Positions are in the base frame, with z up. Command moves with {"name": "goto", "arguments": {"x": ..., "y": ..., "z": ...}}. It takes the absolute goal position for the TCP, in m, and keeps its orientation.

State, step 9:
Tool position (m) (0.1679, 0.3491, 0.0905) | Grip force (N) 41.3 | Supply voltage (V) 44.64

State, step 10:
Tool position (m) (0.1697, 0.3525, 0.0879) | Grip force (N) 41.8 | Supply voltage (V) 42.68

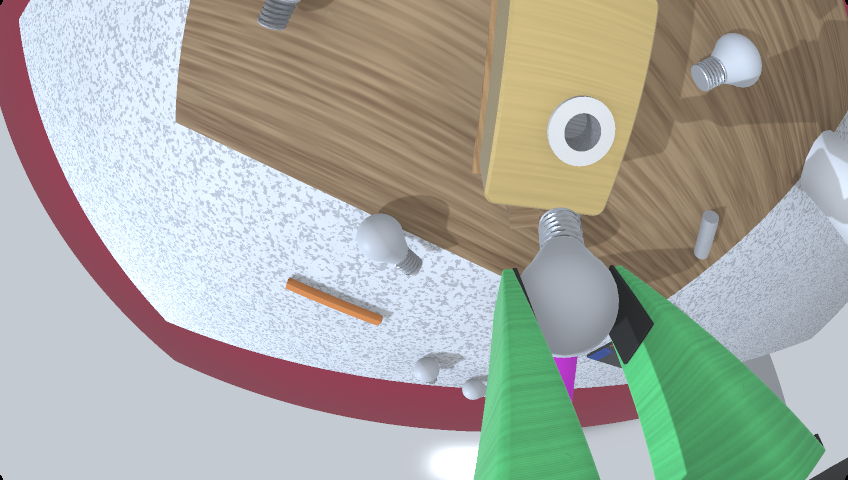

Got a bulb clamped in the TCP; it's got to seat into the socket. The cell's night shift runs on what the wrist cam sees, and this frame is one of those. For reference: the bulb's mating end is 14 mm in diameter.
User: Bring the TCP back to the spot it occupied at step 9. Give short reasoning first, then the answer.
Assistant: Now at (0.1697, 0.3525, 0.0879)
Move by (-0.0018, -0.0034, 0.0026)
x: 0.1697 - 0.0018 = 0.1679
y: 0.3525 - 0.0034 = 0.3491
z: 0.0879 + 0.0026 = 0.0905
So: {"name": "goto", "arguments": {"x": 0.1679, "y": 0.3491, "z": 0.0905}}
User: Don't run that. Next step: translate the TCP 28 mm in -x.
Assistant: {"name": "goto", "arguments": {"x": 0.1417, "y": 0.3525, "z": 0.0879}}
